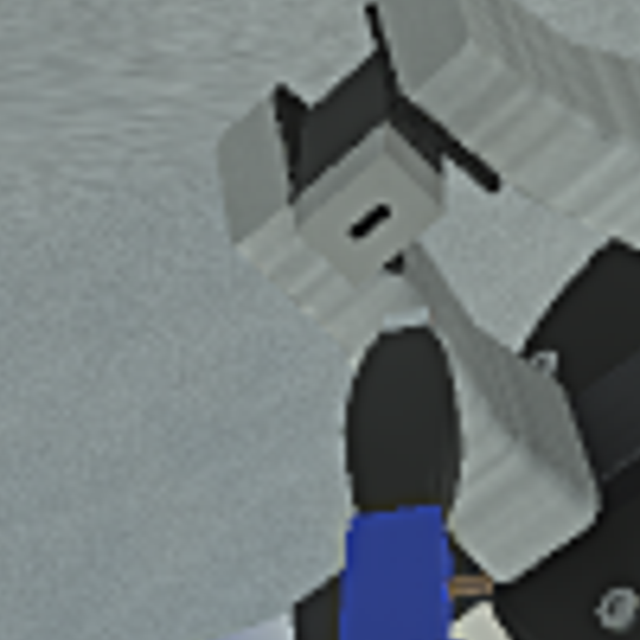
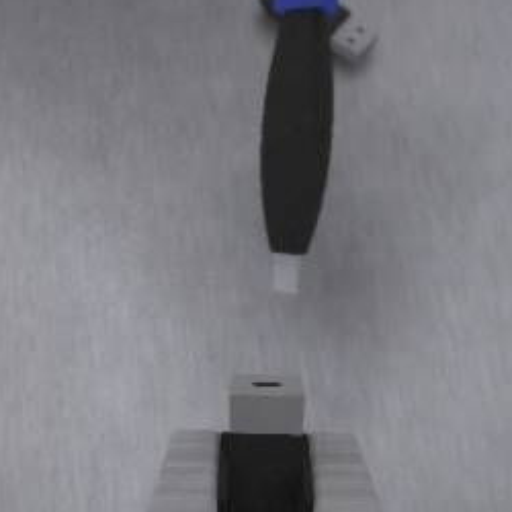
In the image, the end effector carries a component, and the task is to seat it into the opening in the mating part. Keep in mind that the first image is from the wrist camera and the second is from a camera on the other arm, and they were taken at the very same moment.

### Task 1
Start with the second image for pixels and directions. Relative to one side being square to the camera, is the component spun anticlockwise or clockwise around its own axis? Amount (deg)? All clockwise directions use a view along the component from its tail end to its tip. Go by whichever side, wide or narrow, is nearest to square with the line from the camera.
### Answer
Hard to tell from this view: probably between 46.0 deg clockwise and 11.0 deg clockwise. I'd look again from closer, or from another side.
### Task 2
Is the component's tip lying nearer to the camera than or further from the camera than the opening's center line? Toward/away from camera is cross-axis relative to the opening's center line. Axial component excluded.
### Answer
Nearer
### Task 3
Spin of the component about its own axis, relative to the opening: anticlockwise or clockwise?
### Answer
Clockwise
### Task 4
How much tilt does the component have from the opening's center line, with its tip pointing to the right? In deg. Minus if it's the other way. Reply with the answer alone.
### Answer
-1.5
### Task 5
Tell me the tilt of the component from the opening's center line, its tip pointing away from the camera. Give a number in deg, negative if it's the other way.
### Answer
-4.0
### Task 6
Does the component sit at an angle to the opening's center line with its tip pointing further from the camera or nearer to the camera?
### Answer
Nearer
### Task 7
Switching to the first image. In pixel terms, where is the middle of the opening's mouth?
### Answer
(369, 222)
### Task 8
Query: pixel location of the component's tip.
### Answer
(408, 314)
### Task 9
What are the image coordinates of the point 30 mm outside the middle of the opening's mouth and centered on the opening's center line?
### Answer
(365, 416)
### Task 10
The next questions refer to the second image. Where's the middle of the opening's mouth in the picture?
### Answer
(266, 384)
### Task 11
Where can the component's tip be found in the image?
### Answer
(285, 291)
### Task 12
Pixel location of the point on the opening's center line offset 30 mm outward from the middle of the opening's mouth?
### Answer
(274, 167)
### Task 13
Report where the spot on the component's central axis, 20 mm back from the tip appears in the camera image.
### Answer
(297, 129)
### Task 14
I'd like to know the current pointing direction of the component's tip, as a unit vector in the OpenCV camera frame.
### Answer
[-0.05, 0.94, 0.33]
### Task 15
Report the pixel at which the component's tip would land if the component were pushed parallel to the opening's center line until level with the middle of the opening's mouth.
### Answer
(281, 391)
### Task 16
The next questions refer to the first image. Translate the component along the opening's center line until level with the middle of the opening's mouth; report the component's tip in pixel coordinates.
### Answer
(407, 227)
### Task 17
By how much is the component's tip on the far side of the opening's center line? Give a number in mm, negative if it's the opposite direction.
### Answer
1
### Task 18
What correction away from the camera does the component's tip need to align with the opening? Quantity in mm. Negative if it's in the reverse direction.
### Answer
-1
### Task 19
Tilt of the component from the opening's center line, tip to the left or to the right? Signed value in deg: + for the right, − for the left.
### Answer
1.4
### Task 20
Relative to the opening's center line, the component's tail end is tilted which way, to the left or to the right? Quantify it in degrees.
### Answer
1.4 deg left
